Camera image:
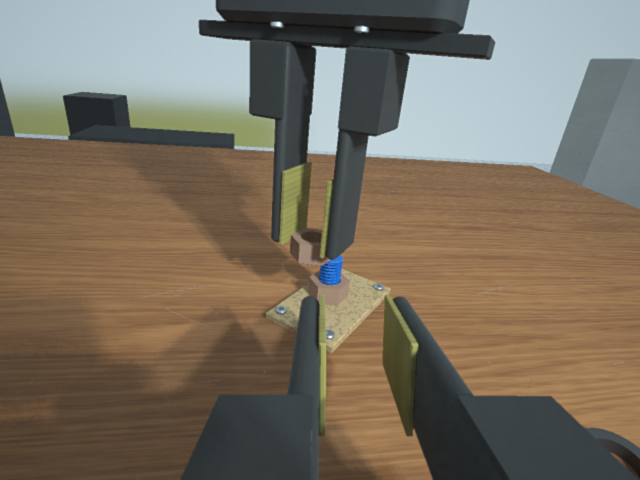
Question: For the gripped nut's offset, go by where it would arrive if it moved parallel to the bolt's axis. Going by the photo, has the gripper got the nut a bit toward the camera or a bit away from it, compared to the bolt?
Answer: A bit toward the camera, 12.1 mm.
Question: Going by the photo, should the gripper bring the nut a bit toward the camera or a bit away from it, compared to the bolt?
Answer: A bit away from the camera, 12.1 mm.
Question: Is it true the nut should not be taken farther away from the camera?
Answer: No
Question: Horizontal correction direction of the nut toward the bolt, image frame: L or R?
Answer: R
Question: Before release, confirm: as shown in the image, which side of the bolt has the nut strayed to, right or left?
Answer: Left
